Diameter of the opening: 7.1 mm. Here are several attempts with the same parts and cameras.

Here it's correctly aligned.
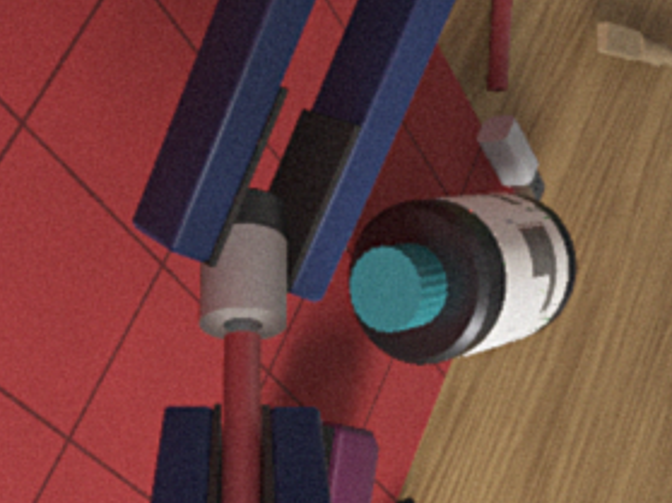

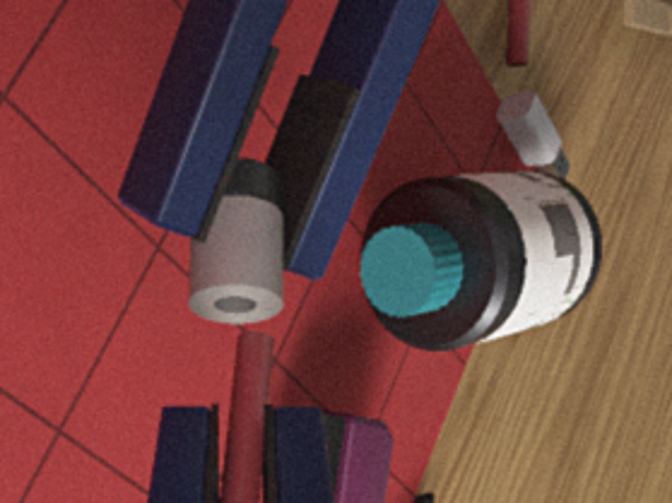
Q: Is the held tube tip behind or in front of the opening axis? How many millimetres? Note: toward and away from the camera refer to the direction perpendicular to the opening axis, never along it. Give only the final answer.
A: 12 mm behind
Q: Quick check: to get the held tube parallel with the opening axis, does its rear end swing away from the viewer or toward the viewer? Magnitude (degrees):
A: 0°
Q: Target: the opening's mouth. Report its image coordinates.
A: (235, 305)

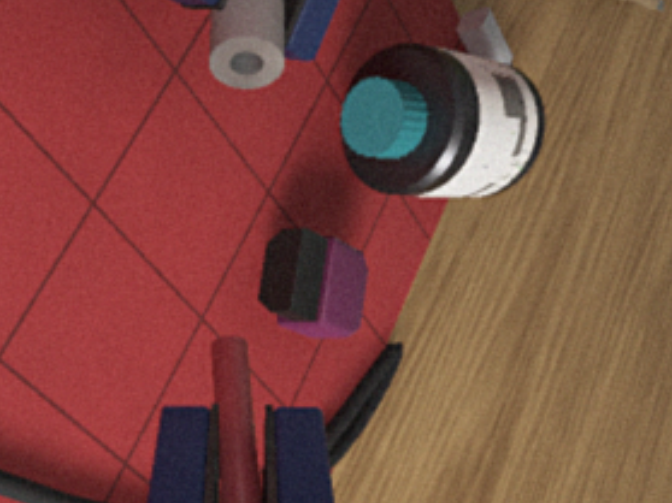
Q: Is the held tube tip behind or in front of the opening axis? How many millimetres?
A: 2 mm in front
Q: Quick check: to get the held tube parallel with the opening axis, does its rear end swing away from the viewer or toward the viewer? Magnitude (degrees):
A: 6° away
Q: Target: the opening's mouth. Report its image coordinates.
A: (246, 63)

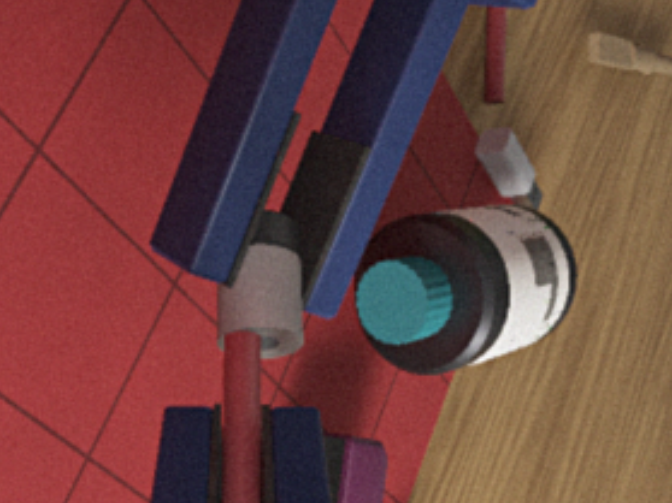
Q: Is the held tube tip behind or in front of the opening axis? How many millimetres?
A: 5 mm in front
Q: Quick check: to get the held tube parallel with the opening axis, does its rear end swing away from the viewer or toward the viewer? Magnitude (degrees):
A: 0°
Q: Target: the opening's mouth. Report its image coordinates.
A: (260, 343)

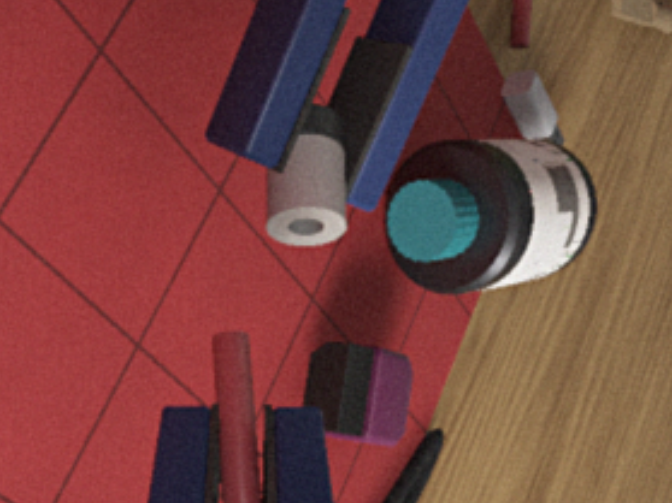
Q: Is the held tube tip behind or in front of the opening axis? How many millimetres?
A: 11 mm in front
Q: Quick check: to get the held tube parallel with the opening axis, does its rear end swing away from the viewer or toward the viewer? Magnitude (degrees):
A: 1° toward
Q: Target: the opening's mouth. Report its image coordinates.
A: (306, 227)

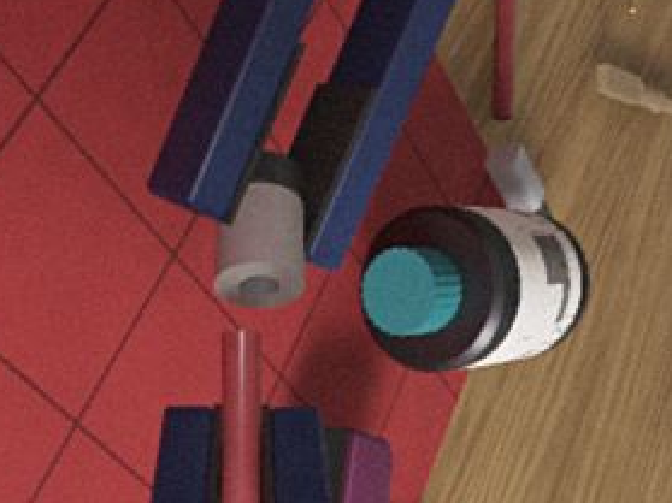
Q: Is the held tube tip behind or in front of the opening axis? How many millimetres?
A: 1 mm behind
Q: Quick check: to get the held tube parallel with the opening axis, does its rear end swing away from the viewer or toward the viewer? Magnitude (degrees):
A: 25° toward
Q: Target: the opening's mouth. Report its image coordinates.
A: (259, 286)

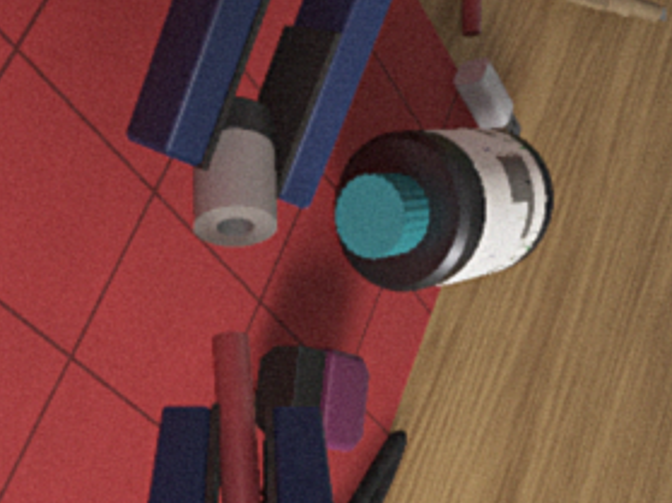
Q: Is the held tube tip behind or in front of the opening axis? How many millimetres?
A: 1 mm in front
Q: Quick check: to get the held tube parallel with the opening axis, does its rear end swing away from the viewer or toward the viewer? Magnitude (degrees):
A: 0°
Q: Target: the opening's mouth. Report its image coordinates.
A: (235, 227)

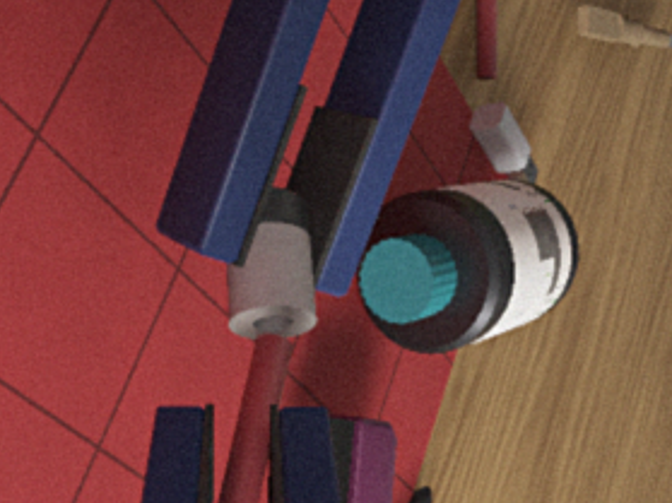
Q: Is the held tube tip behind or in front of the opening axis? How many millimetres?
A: 0 mm
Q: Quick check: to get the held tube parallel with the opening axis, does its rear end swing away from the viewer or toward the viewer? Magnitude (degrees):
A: 3° away
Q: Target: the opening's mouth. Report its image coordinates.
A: (272, 323)
